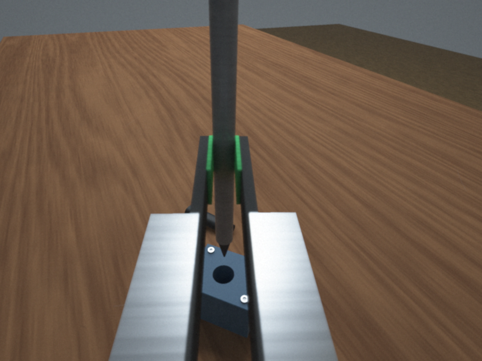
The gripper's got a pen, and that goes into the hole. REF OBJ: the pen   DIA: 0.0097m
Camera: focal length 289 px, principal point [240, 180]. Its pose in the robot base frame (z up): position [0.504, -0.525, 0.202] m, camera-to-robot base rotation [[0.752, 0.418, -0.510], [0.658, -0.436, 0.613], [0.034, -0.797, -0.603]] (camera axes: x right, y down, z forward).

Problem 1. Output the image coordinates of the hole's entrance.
[223, 274]
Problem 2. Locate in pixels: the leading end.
[224, 256]
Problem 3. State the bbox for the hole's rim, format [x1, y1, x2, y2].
[212, 265, 234, 283]
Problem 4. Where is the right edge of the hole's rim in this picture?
[234, 274]
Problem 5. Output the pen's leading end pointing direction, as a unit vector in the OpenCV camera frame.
[-0.03, 0.80, 0.60]
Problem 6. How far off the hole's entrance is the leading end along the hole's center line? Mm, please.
27.2 mm
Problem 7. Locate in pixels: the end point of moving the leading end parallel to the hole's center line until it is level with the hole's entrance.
[224, 283]
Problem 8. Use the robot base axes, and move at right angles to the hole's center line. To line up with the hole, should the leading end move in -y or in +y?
+y
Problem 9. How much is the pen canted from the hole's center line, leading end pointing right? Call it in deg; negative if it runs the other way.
0
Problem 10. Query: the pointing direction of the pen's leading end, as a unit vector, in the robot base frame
[0.00, 0.00, -1.00]
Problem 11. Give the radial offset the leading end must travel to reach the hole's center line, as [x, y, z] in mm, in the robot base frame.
[-5.0, 4.3, 0.0]
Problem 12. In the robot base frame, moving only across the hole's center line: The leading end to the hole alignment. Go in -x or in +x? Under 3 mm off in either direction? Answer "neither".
-x
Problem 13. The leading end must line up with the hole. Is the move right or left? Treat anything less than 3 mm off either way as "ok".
ok
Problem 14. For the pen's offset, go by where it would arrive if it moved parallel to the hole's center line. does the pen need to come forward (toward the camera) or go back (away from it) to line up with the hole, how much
back, 6.6 mm
